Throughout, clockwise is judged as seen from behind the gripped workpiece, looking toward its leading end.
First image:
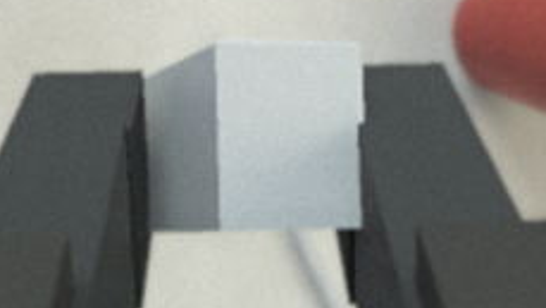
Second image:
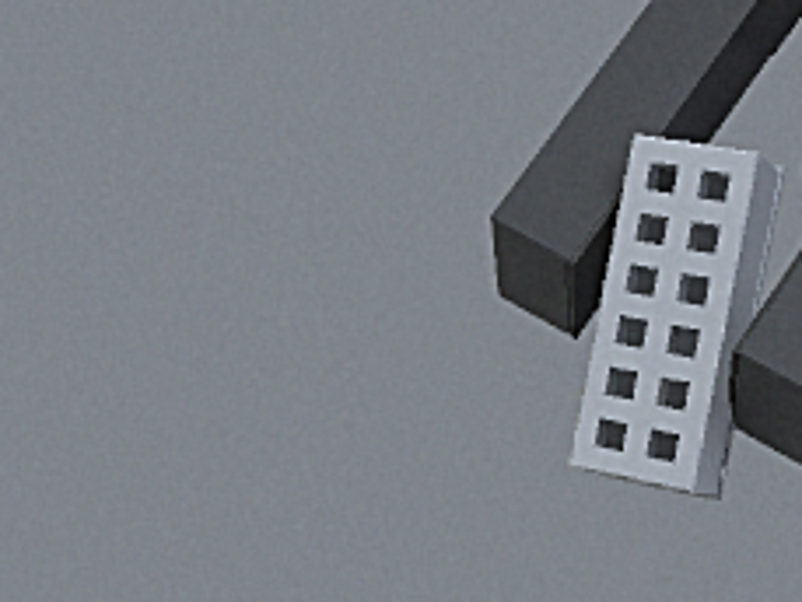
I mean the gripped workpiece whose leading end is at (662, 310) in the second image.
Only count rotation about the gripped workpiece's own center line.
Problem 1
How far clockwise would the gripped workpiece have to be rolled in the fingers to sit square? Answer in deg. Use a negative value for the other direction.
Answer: -18
